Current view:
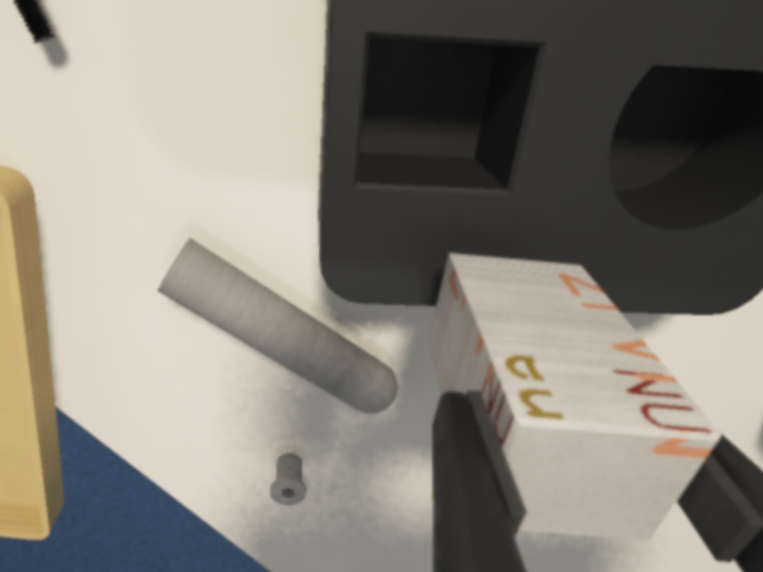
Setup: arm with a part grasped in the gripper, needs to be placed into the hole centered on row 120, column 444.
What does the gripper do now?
Tilt the part's back end 2 degrees to the right, pivoting on its tip. Twist it 2 degrees anticlockwise, as seen from its back end. Shift the part 15.8 mm to the left and 39.3 mm toward the top of the picture. Then push it straight in.
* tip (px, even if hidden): (499, 304)
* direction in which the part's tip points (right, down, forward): [0.02, -0.58, 0.82]
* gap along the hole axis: 12.1 mm
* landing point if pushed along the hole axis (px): (486, 282)
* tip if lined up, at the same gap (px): (456, 131)
